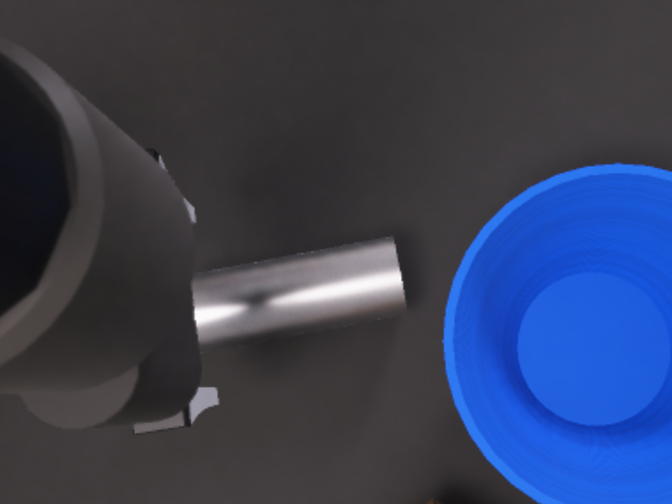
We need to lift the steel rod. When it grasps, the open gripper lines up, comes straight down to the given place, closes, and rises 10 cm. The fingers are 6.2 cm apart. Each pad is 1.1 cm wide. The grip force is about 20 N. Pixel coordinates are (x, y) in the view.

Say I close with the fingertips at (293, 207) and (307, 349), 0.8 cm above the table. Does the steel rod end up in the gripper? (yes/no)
yes
